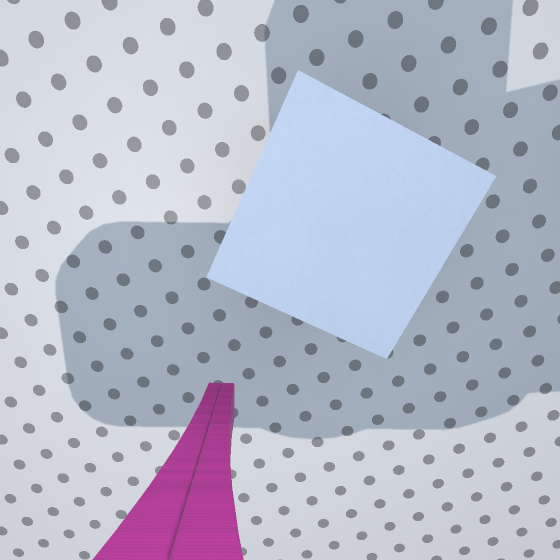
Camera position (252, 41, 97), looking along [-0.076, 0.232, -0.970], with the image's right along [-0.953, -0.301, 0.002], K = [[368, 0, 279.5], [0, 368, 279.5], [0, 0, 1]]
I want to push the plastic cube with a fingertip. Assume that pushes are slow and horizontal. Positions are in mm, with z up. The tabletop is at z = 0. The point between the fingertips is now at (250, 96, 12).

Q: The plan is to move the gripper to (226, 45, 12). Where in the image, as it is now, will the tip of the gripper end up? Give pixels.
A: (382, 239)

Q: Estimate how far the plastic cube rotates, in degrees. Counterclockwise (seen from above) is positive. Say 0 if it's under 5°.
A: 45

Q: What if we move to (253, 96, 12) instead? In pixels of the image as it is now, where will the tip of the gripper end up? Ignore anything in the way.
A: (210, 394)
